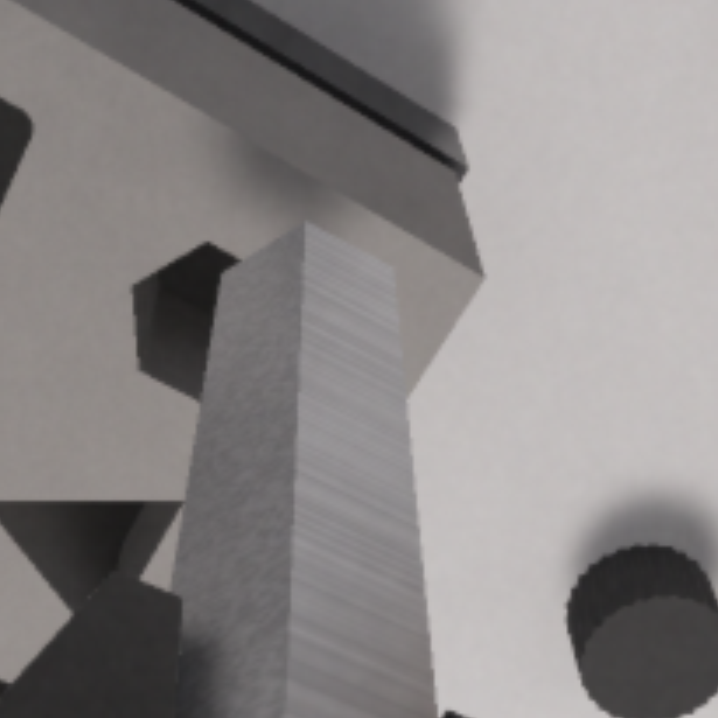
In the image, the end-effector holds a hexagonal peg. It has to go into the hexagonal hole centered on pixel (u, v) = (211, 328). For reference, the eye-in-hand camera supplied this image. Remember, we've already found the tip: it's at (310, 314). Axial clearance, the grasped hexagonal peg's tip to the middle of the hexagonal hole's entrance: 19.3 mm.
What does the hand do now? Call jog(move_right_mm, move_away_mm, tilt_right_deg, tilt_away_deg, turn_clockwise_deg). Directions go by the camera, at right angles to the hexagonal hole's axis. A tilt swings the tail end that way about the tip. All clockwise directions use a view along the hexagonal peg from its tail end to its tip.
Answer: jog(-11.7, 10.5, 0, -1, 2)
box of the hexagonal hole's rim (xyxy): [132, 246, 288, 405]
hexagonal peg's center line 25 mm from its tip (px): (307, 409)
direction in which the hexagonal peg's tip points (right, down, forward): [-0.01, -0.60, 0.80]
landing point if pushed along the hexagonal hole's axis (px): (310, 258)
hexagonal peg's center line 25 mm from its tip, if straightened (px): (309, 404)
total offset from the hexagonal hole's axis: 15.8 mm
